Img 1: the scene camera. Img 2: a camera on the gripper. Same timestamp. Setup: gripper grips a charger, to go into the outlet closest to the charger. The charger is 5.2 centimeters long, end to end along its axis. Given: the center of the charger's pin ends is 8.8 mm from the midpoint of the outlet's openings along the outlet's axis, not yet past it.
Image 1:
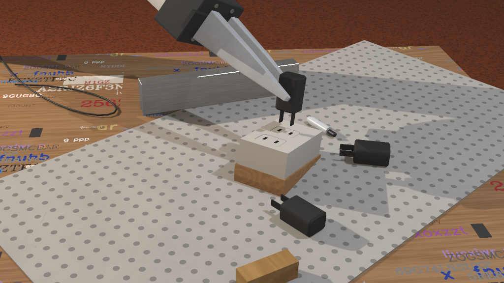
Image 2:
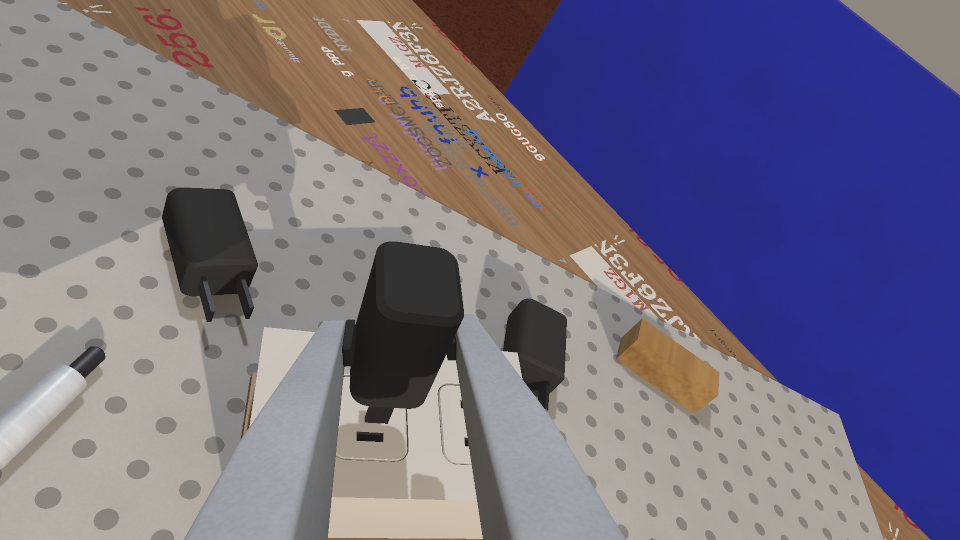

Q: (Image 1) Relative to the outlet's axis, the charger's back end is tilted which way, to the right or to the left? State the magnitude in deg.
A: 0°
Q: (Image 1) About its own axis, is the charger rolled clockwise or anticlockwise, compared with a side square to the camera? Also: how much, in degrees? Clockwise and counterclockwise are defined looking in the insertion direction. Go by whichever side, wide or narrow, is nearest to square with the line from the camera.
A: Can't tell exactly from this view: somewhere between 31° clockwise and 3° anticlockwise. A closer look or another angle would help.
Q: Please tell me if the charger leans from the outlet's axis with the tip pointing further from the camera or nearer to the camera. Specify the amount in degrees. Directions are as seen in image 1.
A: 0°
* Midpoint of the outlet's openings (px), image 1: (285, 131)
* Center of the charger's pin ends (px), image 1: (286, 123)
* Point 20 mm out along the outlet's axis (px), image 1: (287, 113)
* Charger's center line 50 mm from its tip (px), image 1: (292, 76)
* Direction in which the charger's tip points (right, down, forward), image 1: [-0.11, 0.92, 0.36]
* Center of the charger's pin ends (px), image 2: (375, 401)
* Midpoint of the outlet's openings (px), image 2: (370, 416)
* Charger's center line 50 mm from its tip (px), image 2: (419, 282)
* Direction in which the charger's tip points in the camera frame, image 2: [-0.30, 0.67, 0.68]
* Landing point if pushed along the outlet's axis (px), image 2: (369, 417)
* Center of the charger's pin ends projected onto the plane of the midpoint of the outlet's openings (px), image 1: (285, 131)
